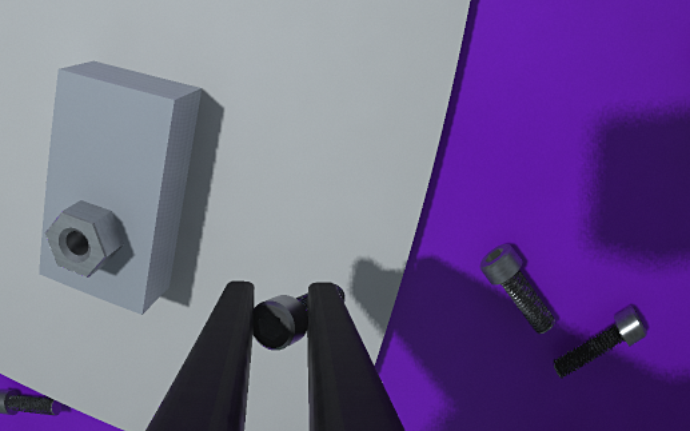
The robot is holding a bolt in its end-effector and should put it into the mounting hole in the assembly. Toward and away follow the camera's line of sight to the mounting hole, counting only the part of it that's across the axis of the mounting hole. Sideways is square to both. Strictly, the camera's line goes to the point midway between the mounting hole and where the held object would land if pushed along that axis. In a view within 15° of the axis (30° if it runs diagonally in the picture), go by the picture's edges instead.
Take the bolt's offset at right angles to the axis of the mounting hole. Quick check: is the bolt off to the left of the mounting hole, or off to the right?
It's off to the right.

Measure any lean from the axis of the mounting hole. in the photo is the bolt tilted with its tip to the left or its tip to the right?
right
